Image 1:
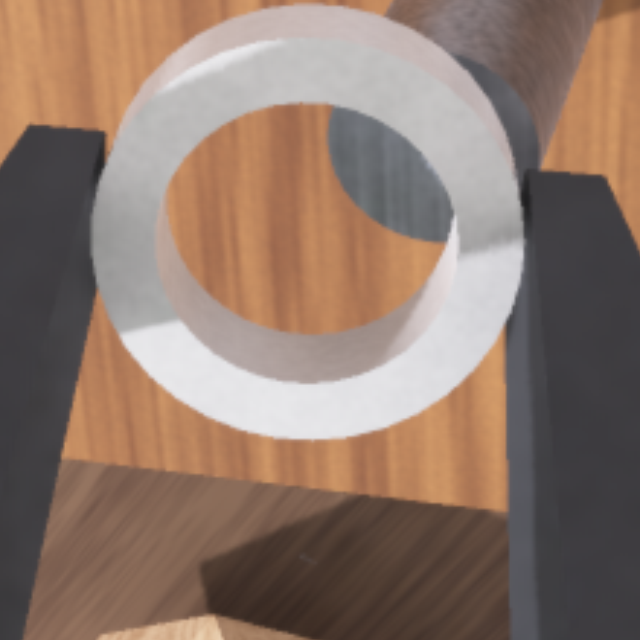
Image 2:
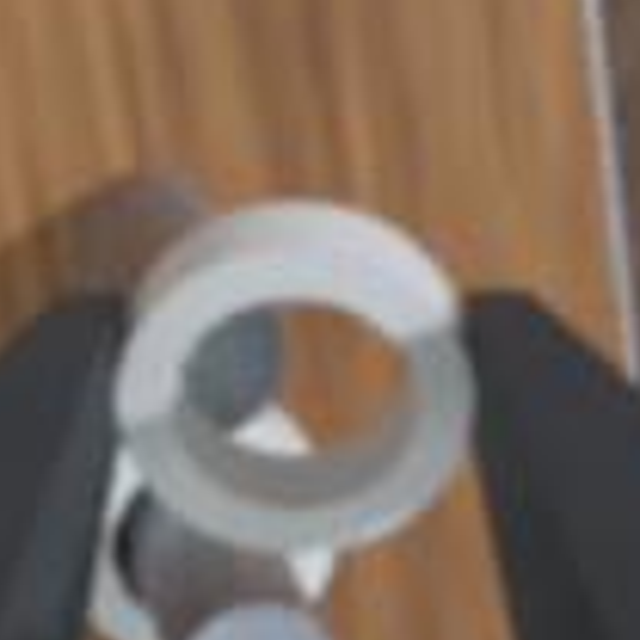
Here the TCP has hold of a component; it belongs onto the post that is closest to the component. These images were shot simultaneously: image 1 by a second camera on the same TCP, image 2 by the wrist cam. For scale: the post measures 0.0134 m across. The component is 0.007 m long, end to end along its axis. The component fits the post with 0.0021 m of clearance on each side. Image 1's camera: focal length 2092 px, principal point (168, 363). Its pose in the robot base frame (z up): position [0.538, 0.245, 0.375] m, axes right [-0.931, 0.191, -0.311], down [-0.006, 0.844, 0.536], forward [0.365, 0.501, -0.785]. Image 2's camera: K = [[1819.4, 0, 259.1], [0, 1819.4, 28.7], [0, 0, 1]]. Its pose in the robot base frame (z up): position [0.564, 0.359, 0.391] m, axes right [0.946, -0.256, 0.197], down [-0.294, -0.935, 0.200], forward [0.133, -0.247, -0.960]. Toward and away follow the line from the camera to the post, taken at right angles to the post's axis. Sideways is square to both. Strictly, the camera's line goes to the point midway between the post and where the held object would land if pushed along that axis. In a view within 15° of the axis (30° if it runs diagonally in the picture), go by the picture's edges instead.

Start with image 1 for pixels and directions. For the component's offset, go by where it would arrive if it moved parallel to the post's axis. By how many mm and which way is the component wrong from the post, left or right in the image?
5.2 mm left
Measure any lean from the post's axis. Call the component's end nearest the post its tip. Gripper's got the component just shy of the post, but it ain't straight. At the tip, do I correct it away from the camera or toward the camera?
Toward
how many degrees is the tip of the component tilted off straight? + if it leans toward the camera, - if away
-13°
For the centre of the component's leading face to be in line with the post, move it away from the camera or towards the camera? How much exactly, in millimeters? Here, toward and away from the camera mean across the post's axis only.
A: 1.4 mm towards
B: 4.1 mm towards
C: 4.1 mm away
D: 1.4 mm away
B
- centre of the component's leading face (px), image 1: (309, 203)
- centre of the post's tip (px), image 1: (432, 148)
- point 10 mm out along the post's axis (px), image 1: (395, 226)
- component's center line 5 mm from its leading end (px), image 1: (306, 233)
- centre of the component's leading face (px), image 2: (294, 352)
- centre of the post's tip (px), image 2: (200, 362)
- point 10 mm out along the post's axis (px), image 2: (223, 414)
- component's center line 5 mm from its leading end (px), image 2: (294, 389)
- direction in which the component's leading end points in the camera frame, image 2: [0.01, -0.37, 0.93]
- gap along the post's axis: 5.5 mm
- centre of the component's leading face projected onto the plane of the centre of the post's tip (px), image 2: (279, 326)
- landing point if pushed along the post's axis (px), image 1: (331, 162)
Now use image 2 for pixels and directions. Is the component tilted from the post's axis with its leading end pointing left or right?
right
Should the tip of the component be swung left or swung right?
It should be swung left.
